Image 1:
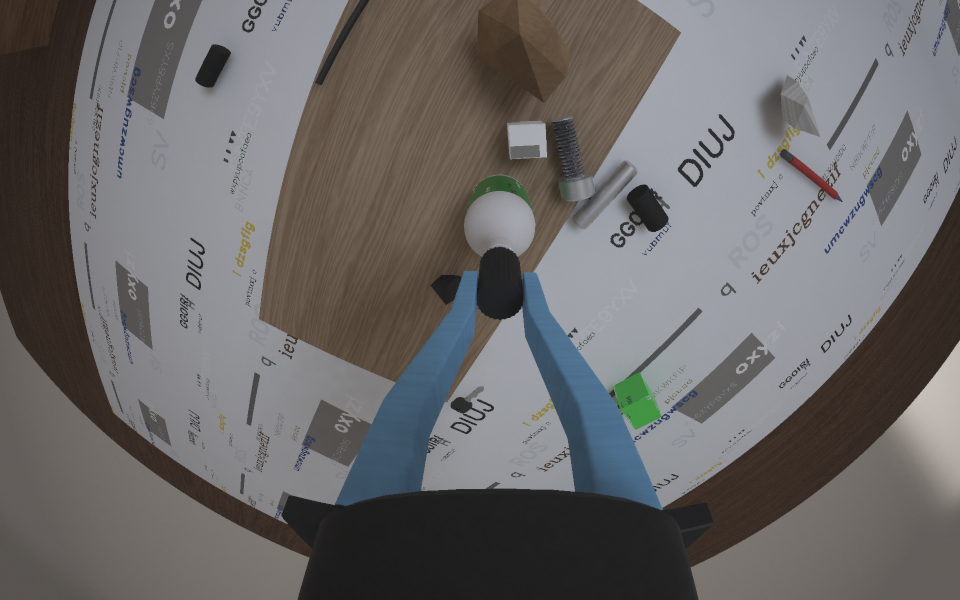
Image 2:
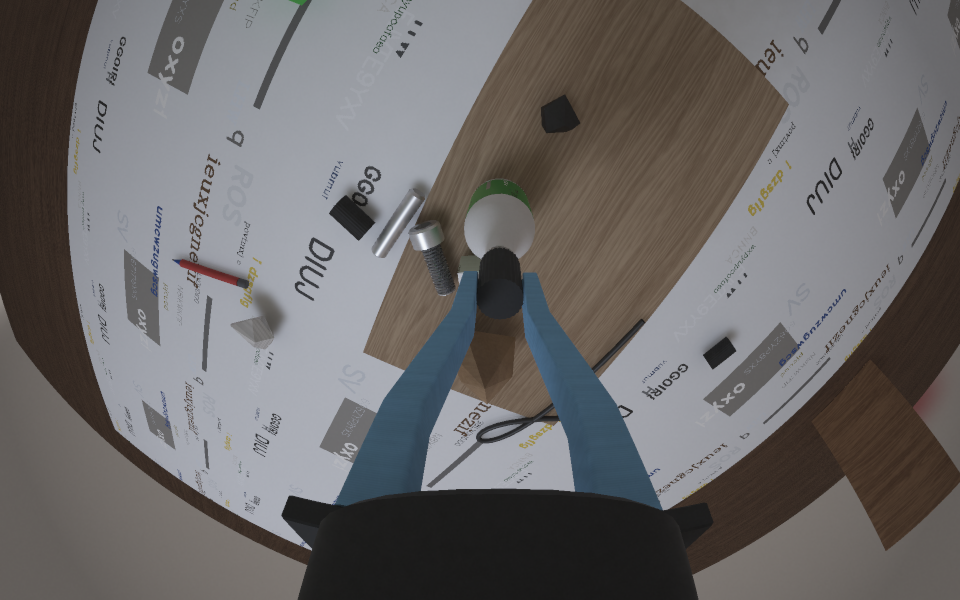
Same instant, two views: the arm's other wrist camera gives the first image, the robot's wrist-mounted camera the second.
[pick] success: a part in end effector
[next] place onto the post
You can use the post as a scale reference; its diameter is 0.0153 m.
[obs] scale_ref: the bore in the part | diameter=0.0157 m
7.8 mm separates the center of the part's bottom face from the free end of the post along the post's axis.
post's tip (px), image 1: (499, 258)
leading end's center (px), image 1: (499, 265)
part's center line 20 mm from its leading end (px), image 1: (499, 285)
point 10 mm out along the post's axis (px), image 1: (499, 267)
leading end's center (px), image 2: (499, 266)
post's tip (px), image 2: (499, 259)
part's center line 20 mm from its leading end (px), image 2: (499, 285)
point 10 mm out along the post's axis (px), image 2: (499, 268)
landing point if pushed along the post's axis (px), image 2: (499, 259)
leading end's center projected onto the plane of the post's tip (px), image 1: (499, 258)
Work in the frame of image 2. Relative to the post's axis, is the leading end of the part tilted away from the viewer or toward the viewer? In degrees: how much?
0°
